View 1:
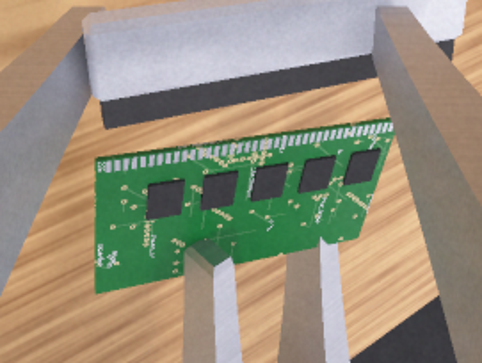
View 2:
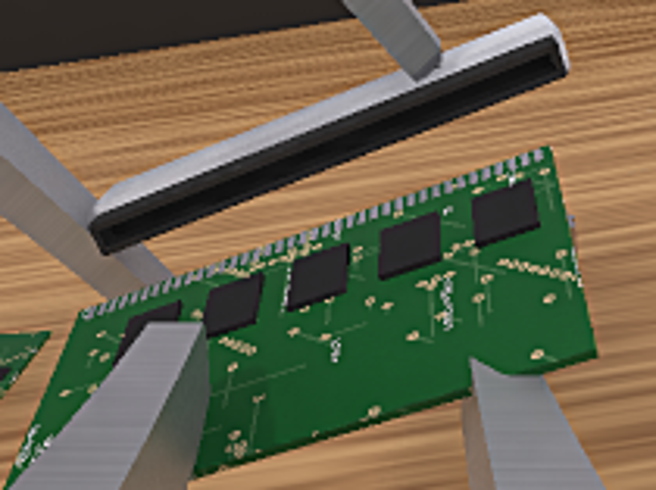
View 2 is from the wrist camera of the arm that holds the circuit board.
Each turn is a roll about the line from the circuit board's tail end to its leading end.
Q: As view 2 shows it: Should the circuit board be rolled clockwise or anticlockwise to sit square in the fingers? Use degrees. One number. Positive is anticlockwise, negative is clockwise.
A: -22.4
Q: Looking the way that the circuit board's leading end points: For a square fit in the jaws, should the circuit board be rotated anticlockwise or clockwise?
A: Clockwise
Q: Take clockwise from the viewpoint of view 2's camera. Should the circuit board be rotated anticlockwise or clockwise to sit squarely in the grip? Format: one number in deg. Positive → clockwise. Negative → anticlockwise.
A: 22.4
